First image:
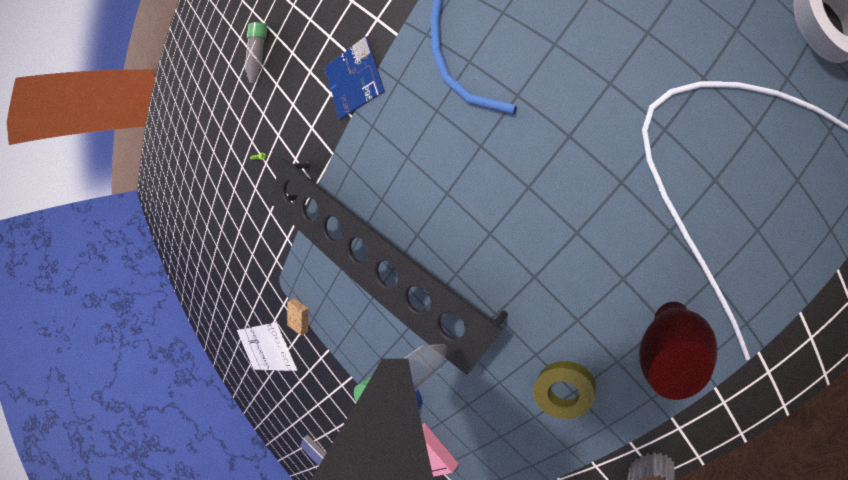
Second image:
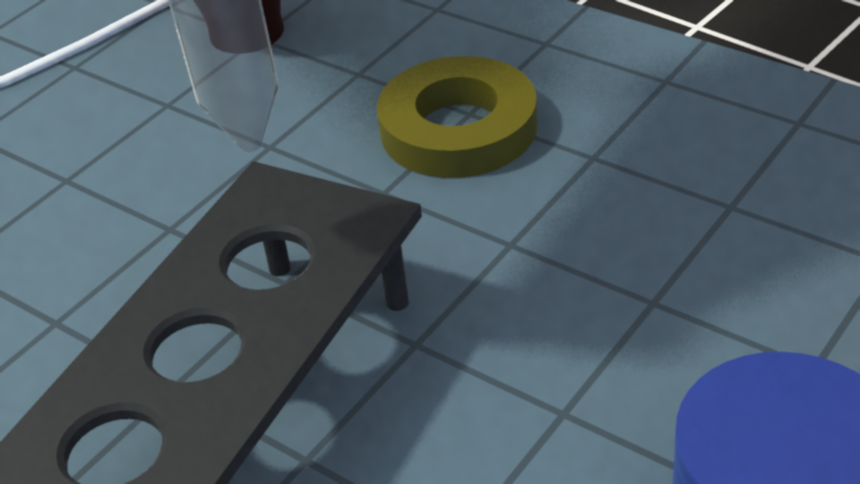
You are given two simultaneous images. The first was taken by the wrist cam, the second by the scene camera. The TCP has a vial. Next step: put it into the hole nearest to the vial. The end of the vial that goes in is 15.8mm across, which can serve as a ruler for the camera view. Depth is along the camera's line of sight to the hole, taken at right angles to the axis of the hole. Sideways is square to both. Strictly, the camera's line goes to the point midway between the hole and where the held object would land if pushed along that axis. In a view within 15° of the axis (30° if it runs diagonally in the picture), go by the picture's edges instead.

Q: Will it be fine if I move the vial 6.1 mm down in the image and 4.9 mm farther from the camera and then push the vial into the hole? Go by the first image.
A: Not yet. That move goes the wrong way. Swing the vial's rear end 3 degrees down in the image, pivoting on its tip. Move the vial 6.1 mm up in the image and 4.9 mm farther from the camera. Then slide it straight in.
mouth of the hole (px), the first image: x=450, y=326
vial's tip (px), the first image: x=444, y=347
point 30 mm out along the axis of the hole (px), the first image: x=424, y=350
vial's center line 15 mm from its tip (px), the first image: x=428, y=359
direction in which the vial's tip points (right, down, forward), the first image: [0.58, -0.20, 0.79]
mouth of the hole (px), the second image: x=266, y=255
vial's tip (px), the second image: x=251, y=145
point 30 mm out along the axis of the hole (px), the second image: x=240, y=137
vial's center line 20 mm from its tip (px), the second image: x=230, y=64
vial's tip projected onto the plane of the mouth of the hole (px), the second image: x=269, y=230
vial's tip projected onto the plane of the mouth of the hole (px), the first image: x=462, y=330
